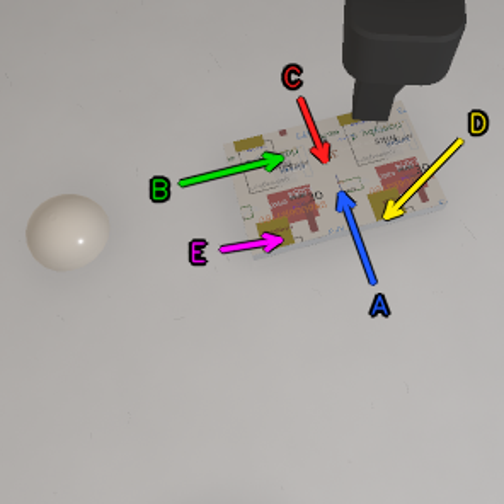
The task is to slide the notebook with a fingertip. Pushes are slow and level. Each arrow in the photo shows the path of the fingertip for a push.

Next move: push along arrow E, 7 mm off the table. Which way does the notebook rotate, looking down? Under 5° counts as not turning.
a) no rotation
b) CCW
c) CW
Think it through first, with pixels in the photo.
The push goes from [222, 249] to [279, 240].
In the photo, it goes mostly right.
The center of mass is at [331, 176].
The push's line passes below the center of mass.
Pushing right, below the center of mass, turns it counterclockwise.
Answer: b
